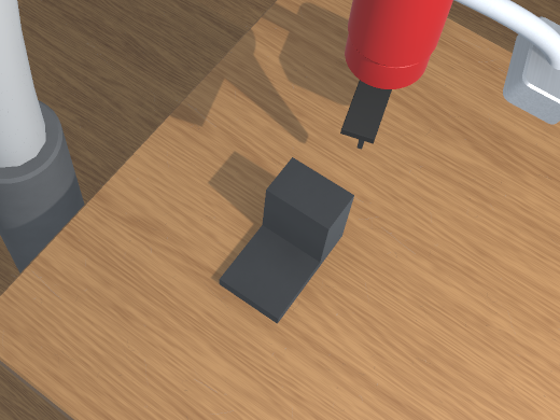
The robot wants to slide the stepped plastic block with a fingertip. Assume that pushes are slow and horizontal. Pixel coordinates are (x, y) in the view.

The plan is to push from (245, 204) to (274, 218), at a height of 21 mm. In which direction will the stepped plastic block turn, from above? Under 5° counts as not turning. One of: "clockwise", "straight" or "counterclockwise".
straight
